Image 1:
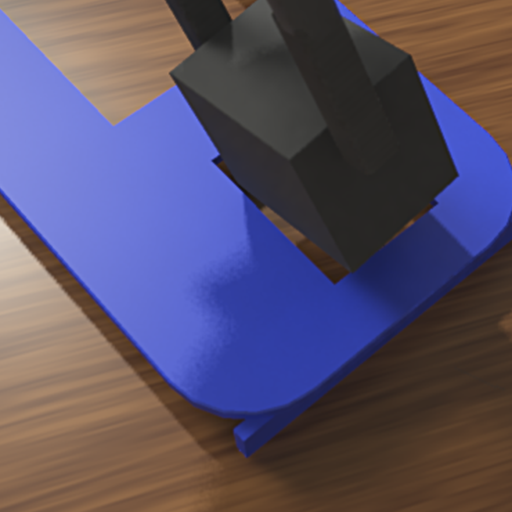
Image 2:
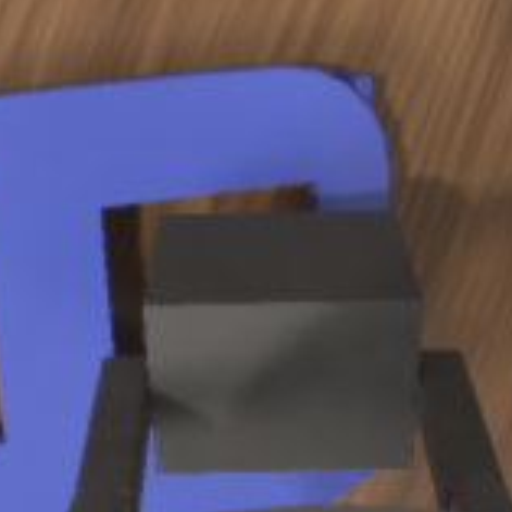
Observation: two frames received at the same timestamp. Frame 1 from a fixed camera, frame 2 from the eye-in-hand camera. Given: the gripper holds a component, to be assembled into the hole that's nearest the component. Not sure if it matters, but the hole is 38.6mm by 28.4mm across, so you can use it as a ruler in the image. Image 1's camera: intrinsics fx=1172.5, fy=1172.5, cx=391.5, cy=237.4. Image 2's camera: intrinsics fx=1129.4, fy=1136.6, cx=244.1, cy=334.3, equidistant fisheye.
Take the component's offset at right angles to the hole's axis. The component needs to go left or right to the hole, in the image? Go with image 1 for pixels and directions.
Left
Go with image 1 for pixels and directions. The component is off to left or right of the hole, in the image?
Right
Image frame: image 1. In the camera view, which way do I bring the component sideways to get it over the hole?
To the left
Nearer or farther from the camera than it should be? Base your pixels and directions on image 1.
nearer
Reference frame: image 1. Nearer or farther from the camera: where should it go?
farther
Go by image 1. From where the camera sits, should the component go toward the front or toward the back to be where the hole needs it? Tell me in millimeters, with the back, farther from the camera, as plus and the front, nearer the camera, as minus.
+6 mm
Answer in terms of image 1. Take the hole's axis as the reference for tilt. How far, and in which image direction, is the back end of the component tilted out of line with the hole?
19.4° to the left
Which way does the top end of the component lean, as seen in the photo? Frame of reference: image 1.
Left
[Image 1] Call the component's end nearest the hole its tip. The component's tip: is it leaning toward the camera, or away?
toward
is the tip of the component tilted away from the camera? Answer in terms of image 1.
no
